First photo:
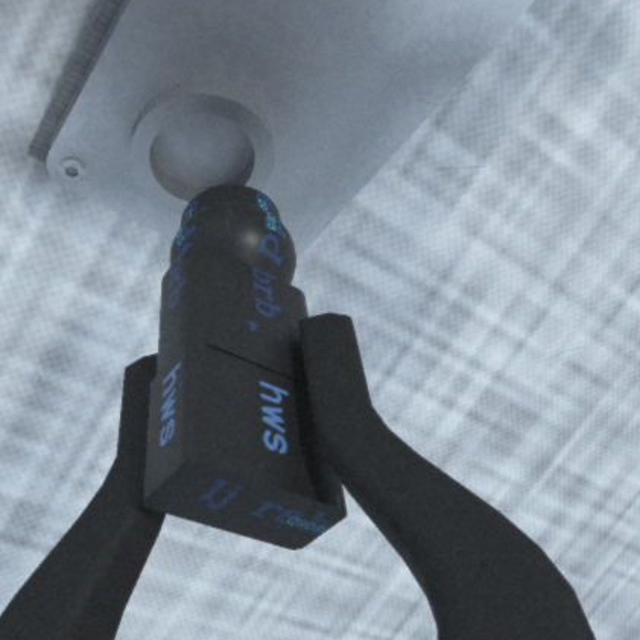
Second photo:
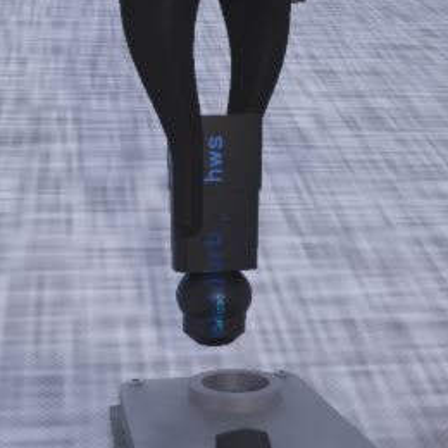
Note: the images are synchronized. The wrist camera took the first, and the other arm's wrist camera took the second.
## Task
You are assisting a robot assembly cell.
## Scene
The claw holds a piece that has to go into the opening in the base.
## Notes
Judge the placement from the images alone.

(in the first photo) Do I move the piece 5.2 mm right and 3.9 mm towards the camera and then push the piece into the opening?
Not yet. That move goes the wrong way. Shift the piece 5.2 mm left and 3.9 mm towards the camera. Then push it straight in.
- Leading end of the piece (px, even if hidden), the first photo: (230, 215)
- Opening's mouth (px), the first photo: (202, 160)
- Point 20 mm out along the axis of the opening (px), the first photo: (201, 222)
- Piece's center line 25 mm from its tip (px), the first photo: (235, 306)
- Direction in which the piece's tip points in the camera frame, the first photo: [-0.04, -0.69, 0.72]
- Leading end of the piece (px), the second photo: (214, 341)
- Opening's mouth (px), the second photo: (235, 381)
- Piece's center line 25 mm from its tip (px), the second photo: (214, 255)
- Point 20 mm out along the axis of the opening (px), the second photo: (236, 316)
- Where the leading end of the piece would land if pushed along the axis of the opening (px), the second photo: (214, 382)
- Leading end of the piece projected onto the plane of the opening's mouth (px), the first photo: (228, 176)
